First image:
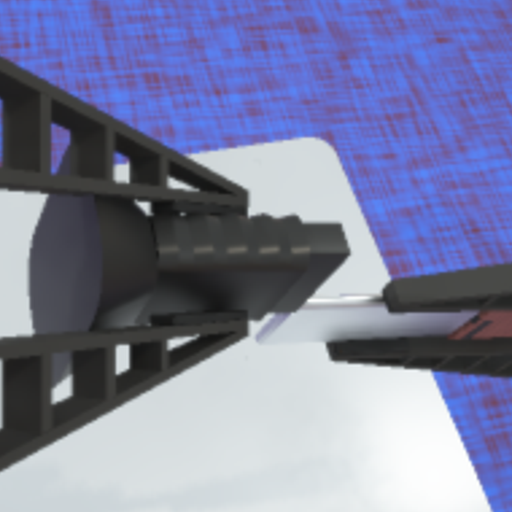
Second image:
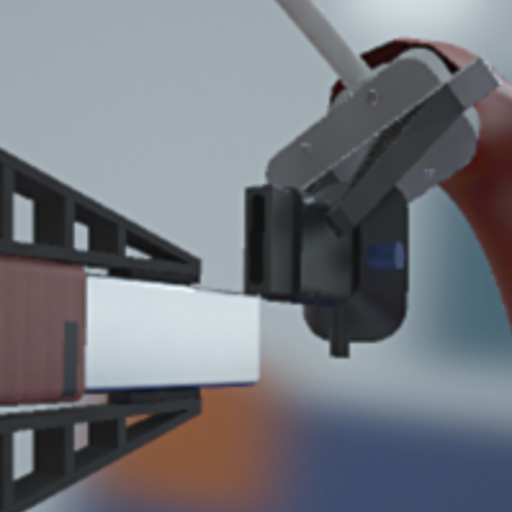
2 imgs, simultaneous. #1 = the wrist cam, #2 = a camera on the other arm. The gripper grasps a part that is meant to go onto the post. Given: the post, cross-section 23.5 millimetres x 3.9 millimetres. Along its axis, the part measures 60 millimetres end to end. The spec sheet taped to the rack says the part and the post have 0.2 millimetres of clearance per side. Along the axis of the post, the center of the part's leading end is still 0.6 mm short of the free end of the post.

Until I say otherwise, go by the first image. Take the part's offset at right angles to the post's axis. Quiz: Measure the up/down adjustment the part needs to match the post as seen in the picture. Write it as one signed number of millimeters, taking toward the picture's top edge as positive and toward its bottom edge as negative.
-12.1 mm
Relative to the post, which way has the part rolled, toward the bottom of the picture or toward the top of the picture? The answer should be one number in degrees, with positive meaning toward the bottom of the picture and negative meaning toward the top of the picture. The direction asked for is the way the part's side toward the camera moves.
-0.4
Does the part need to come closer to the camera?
No.
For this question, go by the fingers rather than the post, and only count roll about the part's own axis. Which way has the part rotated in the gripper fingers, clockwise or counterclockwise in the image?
Counterclockwise
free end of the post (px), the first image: [272, 321]
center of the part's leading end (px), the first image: [317, 269]
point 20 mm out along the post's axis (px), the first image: [200, 324]
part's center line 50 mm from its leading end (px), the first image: [107, 271]
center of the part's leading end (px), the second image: [257, 239]
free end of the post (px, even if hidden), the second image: [253, 339]
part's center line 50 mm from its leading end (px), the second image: [340, 258]
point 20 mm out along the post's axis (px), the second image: [291, 341]
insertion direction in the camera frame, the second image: [-0.56, -0.02, -0.83]
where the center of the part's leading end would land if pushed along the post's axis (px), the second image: [255, 238]
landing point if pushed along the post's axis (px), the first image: [319, 269]
